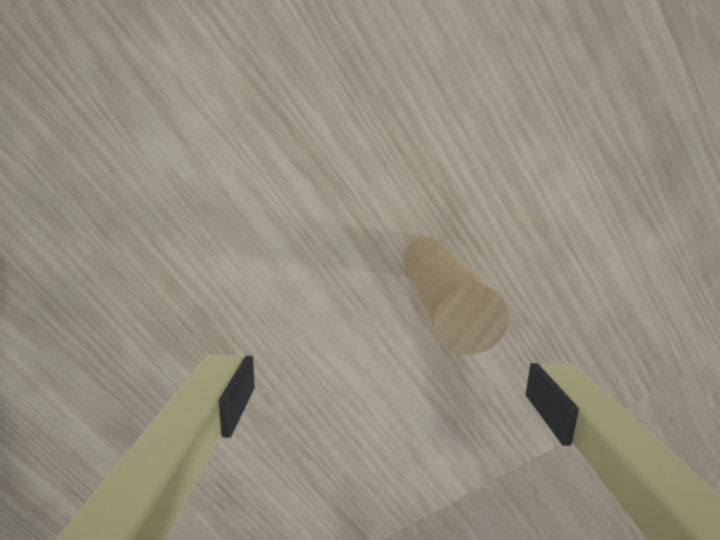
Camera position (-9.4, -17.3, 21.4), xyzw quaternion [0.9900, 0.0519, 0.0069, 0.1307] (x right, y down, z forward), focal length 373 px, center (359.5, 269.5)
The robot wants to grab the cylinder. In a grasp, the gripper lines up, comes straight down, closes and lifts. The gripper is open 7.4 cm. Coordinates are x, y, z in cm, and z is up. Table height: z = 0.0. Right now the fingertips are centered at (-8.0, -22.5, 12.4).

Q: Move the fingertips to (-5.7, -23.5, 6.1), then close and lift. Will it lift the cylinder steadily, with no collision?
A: No.
